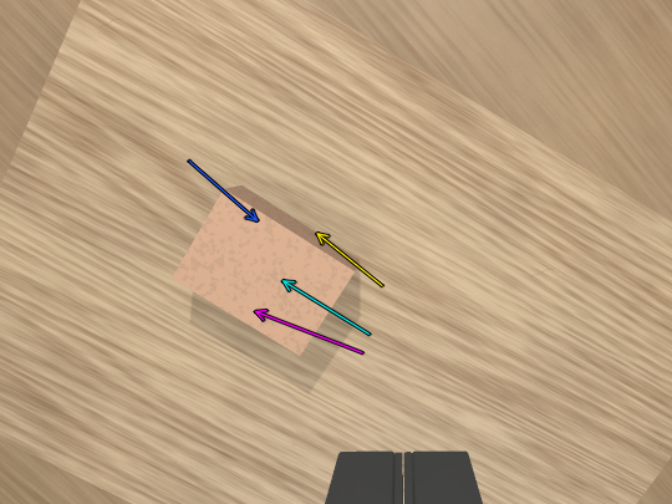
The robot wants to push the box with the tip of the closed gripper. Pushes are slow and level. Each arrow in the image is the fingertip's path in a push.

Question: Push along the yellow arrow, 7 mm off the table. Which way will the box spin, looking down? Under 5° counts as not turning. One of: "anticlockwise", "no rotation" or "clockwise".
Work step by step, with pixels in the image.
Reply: The push goes from [382, 285] to [317, 233].
In the image, it goes mostly left.
The center of mass is at [270, 268]. Projected to the push's height, it's at [273, 265].
The push's line passes above the center of mass.
Pushing left, above the center of mass, turns it counterclockwise.
Answer: anticlockwise
